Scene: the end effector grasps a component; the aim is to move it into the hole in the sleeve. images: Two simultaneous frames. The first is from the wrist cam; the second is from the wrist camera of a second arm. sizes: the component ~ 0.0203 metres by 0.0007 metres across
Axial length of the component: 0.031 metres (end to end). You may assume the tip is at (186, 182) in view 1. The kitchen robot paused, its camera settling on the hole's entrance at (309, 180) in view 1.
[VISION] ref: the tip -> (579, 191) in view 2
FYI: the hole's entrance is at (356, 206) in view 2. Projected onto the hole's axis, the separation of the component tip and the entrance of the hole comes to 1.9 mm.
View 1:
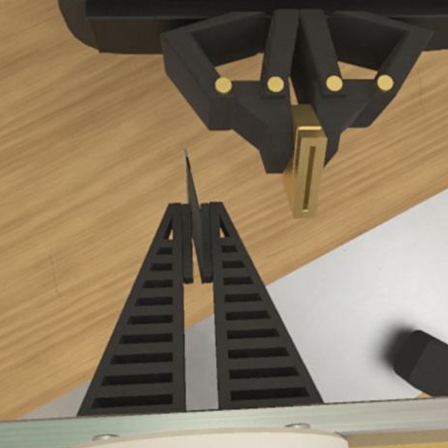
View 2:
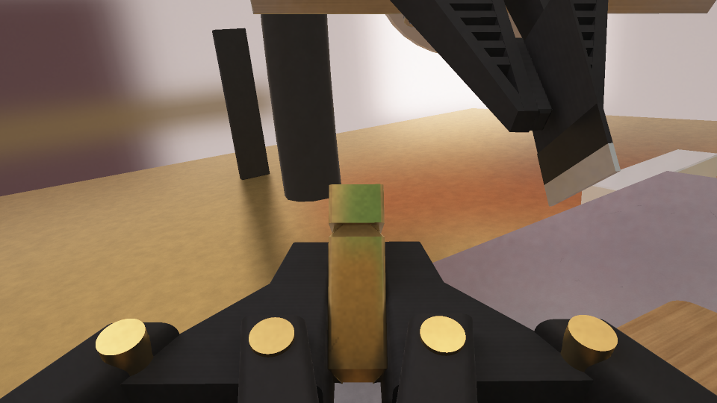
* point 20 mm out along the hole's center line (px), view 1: (324, 220)
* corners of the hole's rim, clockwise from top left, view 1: (310, 147), (316, 146), (307, 210), (302, 210)
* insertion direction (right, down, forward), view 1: [-0.08, -0.62, 0.78]
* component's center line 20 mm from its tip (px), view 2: (551, 77)
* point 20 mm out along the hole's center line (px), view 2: (355, 91)
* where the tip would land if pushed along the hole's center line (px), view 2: (581, 203)
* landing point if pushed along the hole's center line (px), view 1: (186, 178)
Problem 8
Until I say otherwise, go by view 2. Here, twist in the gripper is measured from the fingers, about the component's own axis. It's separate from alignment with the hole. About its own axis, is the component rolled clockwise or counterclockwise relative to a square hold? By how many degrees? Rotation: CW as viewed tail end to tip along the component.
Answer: 0°
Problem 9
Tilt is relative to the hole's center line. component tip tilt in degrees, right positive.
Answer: 6
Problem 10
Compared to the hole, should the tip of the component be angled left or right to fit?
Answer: Left.
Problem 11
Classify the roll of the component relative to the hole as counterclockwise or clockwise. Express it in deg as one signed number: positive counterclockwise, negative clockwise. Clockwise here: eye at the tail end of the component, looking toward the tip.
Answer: 0
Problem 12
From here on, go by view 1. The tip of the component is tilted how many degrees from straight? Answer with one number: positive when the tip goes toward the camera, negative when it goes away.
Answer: +2°
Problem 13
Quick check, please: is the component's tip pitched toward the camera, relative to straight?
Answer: Yes
